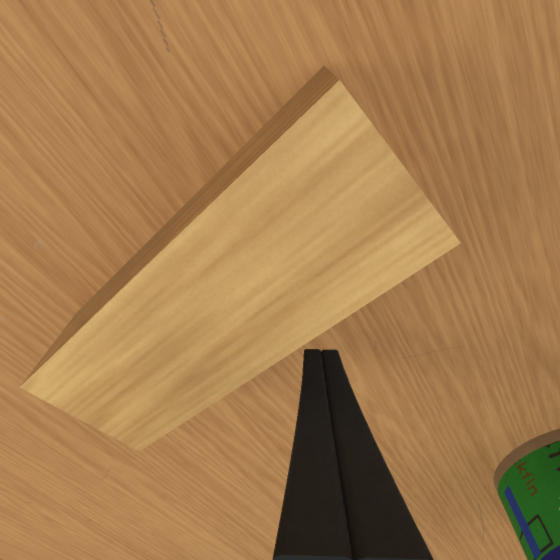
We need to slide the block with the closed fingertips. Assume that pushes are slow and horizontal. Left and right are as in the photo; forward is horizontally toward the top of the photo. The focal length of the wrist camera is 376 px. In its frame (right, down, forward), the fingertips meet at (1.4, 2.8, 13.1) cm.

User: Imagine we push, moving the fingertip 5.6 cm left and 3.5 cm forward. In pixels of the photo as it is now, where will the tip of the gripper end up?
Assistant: (140, 273)

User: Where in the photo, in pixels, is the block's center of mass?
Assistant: (217, 287)

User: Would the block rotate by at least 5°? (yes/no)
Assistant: yes
